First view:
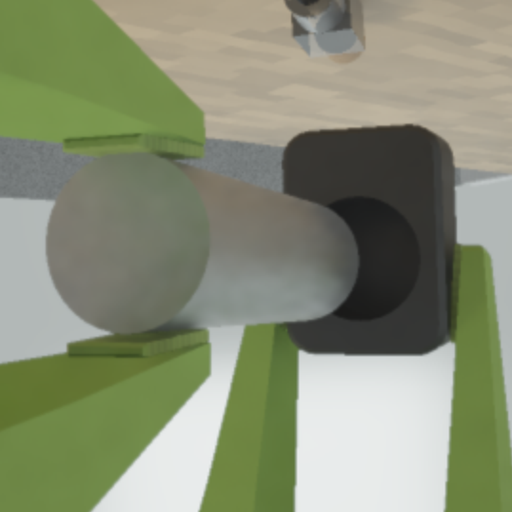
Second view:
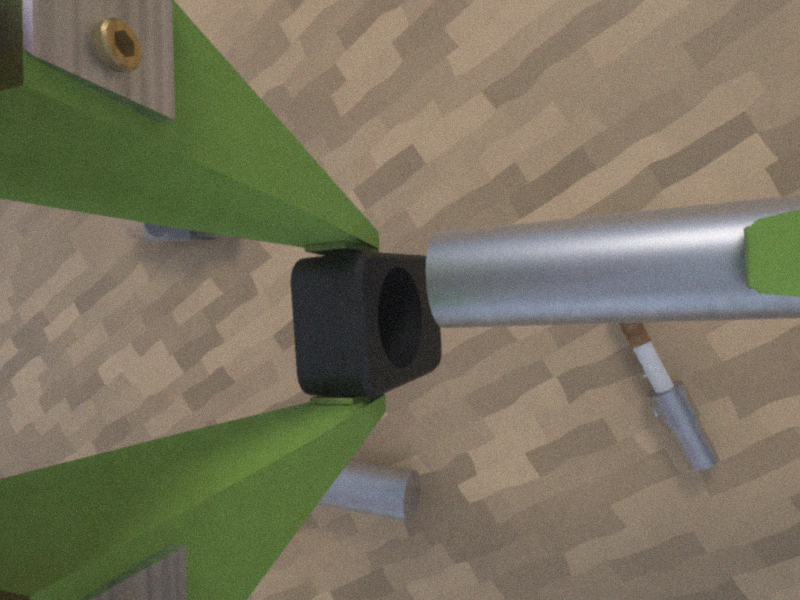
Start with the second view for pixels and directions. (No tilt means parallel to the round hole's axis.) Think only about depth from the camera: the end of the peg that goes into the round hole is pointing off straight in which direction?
Toward the camera
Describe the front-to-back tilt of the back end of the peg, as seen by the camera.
Leaning away from the camera
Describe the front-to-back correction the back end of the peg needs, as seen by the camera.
Leaning toward the camera
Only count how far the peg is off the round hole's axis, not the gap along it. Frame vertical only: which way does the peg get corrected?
Toward the bottom
